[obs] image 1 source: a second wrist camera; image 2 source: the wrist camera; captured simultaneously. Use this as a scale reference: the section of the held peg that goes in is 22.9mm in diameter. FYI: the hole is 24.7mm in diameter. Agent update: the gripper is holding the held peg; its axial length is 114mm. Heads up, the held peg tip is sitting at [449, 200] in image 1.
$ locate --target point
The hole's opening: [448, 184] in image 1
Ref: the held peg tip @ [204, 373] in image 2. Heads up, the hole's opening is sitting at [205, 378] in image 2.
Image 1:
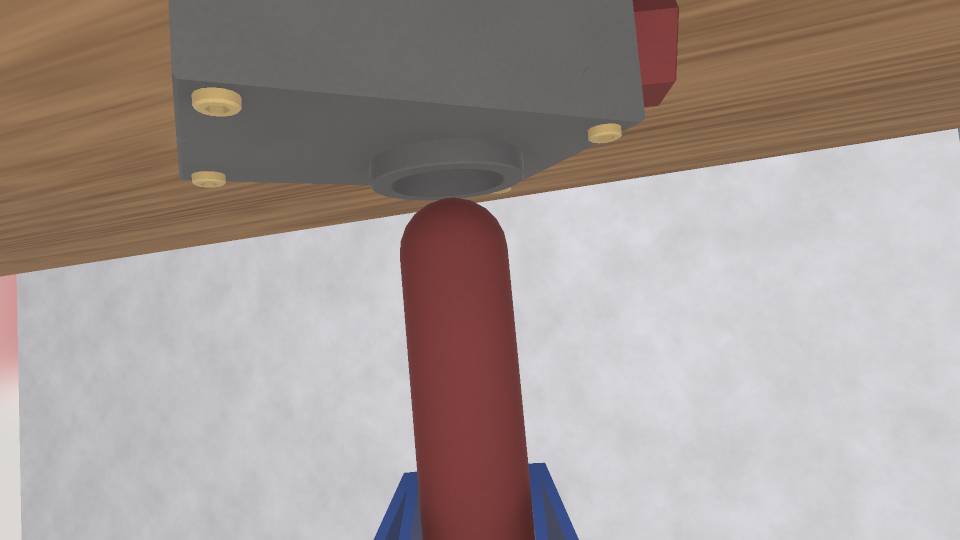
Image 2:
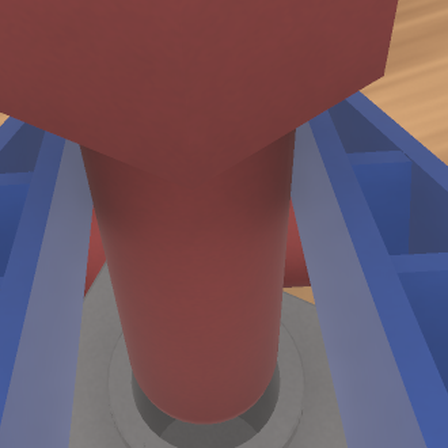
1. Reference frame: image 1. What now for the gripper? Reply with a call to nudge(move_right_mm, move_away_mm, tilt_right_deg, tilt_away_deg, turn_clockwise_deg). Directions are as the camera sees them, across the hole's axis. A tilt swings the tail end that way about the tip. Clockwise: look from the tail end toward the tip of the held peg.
nudge(0.0, 0.6, 0, 0, 0)
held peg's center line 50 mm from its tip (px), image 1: [470, 437]
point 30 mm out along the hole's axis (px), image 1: [459, 323]
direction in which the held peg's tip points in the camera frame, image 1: [-0.09, -0.99, 0.08]
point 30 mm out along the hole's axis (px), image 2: [201, 301]
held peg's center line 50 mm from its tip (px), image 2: [193, 224]
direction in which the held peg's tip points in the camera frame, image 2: [0.07, 0.58, 0.81]
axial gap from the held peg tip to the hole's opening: 3.6 mm
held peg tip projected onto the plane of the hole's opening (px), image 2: [205, 381]
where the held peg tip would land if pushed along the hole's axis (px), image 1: [448, 183]

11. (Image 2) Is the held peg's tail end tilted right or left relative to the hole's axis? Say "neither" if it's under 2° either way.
neither
